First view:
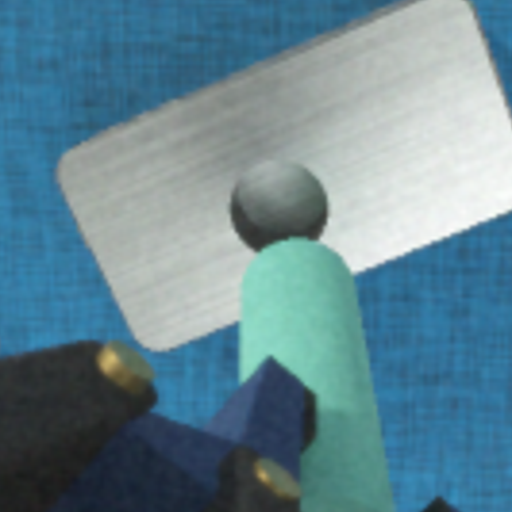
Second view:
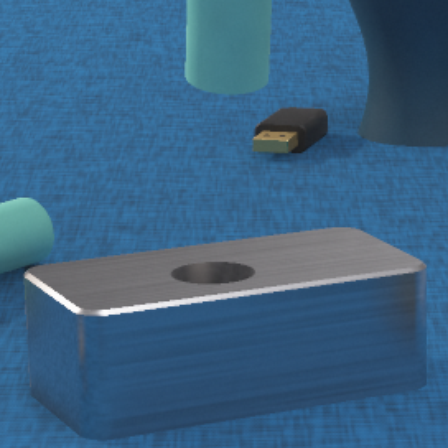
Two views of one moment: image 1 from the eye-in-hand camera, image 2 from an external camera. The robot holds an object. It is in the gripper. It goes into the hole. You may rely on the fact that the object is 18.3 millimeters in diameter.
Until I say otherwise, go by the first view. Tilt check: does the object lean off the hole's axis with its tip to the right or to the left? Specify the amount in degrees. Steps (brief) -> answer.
Tip at (298, 291)
50 mm back along its center line: (313, 469)
If it were straight, that would be at (290, 385)
The difference has a component of 22.4 px to the right
At about 8.12 px/mm, that's 22.4 / 8.12 = 2.8 mm
Its rear end leans asin(2.8 / 50) = 3° that way, so its tip points to the left
=> Left, 3°
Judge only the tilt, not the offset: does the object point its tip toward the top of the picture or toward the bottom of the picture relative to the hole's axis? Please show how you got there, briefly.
Tip at (298, 291)
50 mm back along its center line: (313, 469)
If it were straight, that would be at (290, 385)
The difference has a component of 87.6 px toward the bottom of the picture
At about 7.59 px/mm, that's 87.6 / 7.59 = 11.5 mm
Its rear end leans asin(11.5 / 50) = 13° that way, so its tip points toward the top of the picture
=> Up
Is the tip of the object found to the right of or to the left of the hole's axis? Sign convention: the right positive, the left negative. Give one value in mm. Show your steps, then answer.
Tip at (298, 291), hole at (279, 209)
Gap along the axis ≈ 46.0 mm
Pushed straight in, it lands at (302, 238)
Its miss has a component of 22.8 px to the right
Scale that way ≈ 5.12 px/mm
Offset = 22.8 / 5.12 = 4.5 mm
=> +4.5
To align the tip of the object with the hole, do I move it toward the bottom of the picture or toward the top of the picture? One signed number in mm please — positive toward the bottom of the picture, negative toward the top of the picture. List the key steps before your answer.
Tip at (298, 291), hole at (279, 209)
Gap along the axis ≈ 46.0 mm
Pushed straight in, it lands at (302, 238)
Its miss has a component of 28.2 px toward the bottom of the picture
Scale that way ≈ 5.11 px/mm
Offset = 28.2 / 5.11 = 5.5 mm
=> -5.5
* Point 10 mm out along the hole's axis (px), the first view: (277, 218)
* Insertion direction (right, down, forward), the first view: [0.00, -0.36, 0.93]
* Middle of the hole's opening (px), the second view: (213, 272)
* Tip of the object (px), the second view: (227, 77)
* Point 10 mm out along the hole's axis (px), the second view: (211, 230)
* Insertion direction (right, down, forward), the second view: [0.00, 0.95, 0.31]
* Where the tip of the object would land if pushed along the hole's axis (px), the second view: (233, 278)
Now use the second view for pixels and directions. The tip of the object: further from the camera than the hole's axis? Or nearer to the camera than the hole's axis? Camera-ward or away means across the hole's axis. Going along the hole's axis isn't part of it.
Nearer
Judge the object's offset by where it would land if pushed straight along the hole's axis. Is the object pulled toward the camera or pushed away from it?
pulled
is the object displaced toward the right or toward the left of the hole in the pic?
toward the right
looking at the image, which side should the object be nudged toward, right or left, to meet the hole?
left
